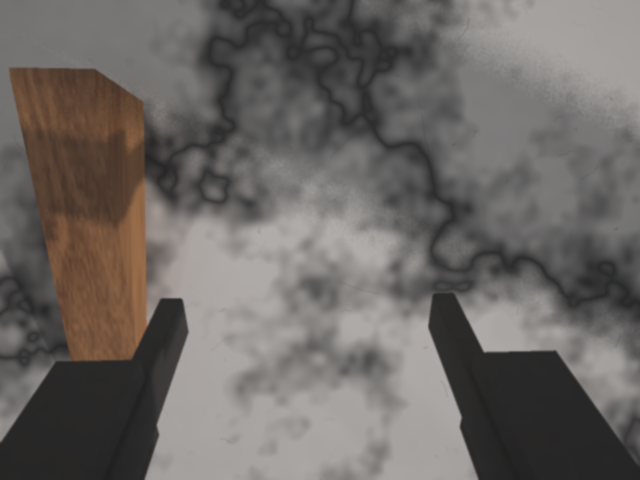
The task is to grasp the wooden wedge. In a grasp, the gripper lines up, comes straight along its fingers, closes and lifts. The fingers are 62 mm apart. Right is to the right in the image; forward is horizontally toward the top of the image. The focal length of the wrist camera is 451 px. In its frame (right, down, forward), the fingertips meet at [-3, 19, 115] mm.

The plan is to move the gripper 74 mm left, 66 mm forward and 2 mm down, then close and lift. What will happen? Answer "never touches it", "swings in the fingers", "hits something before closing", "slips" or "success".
never touches it

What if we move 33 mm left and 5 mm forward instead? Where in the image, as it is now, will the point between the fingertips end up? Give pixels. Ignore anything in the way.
[176, 292]

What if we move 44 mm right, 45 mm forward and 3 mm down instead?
[478, 138]

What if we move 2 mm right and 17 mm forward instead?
[318, 246]
